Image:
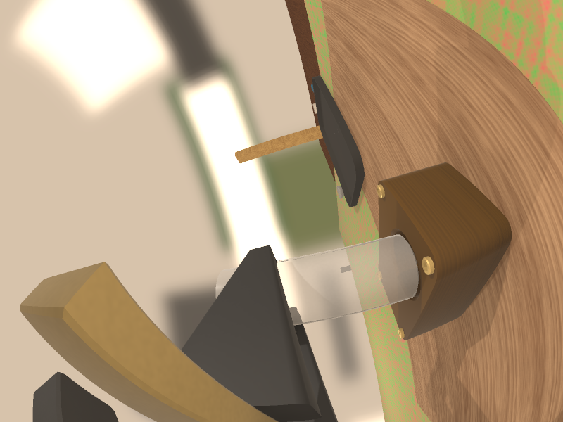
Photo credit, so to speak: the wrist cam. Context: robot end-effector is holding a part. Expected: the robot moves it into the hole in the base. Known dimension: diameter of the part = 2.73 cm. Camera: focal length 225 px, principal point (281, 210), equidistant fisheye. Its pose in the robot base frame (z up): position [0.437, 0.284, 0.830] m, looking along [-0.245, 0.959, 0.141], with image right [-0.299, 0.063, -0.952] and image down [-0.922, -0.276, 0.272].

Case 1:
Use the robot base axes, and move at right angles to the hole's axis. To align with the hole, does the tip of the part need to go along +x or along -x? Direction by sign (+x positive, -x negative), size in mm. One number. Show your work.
Move down in the image ≈ -0.6 mm, along [-0.80, -0.60, 0.00]
Move farther from the camera ≈ 4.8 mm, along [-0.60, 0.80, 0.00]
x: -0.6 × -0.8 + 4.8 × -0.6 = -2.4 mm
Answer: -2.4

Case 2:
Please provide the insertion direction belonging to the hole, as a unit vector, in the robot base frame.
[0.00, 0.00, -1.00]

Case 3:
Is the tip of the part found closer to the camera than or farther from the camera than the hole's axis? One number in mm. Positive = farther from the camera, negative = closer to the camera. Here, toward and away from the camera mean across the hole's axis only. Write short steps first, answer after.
Tip at (405, 265), hole at (403, 264)
Gap along the axis ≈ 1.1 mm
Pushed straight in, it lands at (407, 265)
Its miss has a component of 3.5 px closer to the camera
Scale that way ≈ 0.73 px/mm
Offset = 3.5 / 0.73 = 4.8 mm
Answer: -4.8

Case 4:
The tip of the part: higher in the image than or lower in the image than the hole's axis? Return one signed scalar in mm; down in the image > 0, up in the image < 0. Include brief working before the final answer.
Tip at (405, 265), hole at (403, 264)
Gap along the axis ≈ 1.1 mm
Pushed straight in, it lands at (407, 265)
Its miss has a component of 1.4 px down in the image
Scale that way ≈ 2.31 px/mm
Offset = 1.4 / 2.31 = 0.6 mm
Answer: +0.6

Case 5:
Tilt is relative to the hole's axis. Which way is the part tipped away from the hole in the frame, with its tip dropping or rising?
dropping

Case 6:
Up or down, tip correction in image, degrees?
Up 3°

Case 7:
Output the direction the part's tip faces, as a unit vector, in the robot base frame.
[-0.07, 0.01, -1.00]

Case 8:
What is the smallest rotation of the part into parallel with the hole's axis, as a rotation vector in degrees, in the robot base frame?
[-1, -4, 0]
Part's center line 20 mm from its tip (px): (360, 278)
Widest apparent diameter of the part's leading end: 58 px
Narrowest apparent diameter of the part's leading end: 21 px
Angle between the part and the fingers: 90°
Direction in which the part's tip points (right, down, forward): [0.97, -0.21, -0.11]
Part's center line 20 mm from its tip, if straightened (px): (360, 280)
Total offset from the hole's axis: 4.8 mm
